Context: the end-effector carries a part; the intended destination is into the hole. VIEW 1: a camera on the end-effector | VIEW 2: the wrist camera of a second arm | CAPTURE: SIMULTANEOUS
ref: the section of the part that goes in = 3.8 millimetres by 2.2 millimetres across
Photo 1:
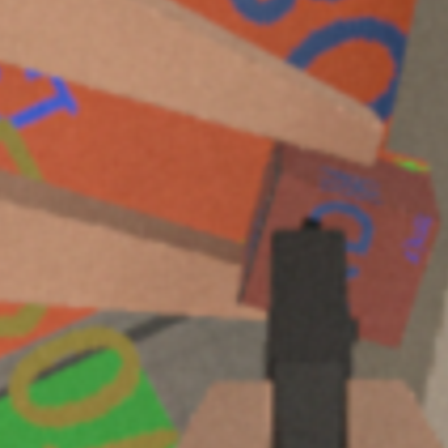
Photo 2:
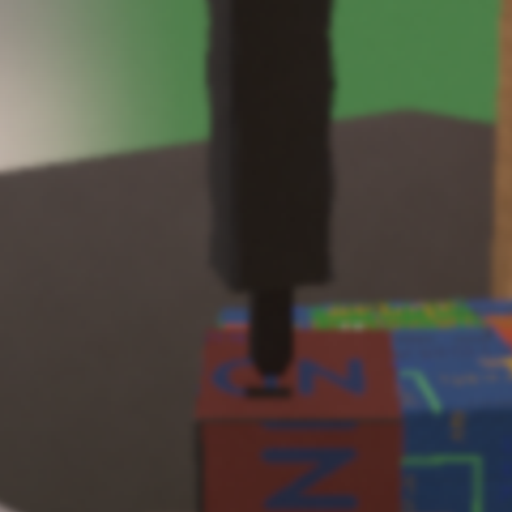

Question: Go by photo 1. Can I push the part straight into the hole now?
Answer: Not yet. Twist the part 17° clockwise, as seen from its back end. Then push it straight in.
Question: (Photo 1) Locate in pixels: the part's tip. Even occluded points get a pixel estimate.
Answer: (308, 239)
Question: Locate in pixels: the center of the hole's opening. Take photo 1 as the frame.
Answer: (308, 234)
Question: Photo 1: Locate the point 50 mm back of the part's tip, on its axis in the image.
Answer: (309, 400)
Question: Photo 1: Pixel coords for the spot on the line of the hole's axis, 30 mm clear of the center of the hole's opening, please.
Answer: (309, 319)
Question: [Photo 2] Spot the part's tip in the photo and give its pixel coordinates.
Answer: (270, 375)
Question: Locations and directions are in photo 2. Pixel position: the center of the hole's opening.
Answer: (269, 392)
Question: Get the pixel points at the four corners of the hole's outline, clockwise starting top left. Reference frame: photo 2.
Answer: (246, 386), (293, 386), (293, 398), (245, 398)
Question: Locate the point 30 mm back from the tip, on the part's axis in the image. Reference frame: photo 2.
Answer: (269, 49)
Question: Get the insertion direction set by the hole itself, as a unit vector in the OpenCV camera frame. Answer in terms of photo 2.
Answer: [0.00, 0.94, 0.35]
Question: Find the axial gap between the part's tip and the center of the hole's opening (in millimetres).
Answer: 2 mm
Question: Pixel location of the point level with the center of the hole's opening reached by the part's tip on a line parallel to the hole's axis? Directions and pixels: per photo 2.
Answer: (270, 392)
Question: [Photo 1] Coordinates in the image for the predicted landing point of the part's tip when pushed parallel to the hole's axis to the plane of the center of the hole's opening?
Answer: (308, 234)
